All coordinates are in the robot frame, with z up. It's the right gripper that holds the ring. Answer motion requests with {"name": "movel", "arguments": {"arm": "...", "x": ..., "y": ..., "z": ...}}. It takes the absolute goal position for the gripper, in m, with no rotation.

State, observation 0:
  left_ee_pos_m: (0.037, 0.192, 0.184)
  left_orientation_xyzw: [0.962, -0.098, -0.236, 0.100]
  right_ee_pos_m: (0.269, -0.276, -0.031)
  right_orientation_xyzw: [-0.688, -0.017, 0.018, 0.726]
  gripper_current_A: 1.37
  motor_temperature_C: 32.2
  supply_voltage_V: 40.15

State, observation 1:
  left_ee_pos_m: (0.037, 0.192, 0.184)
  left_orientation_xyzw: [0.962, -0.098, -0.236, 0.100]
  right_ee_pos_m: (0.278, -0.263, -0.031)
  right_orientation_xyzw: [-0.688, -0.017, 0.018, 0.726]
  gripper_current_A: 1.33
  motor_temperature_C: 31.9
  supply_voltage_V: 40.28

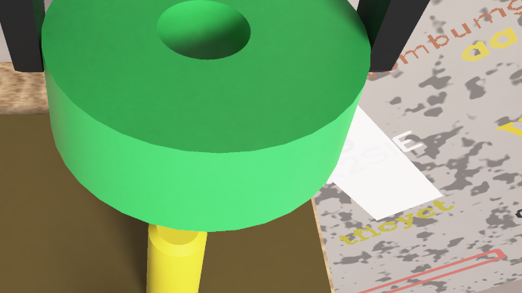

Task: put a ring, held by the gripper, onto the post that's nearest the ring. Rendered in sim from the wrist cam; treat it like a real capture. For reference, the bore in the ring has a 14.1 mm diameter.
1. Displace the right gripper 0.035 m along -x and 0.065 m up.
{"name": "movel", "arguments": {"arm": "right", "x": 0.243, "y": -0.263, "z": 0.034}}
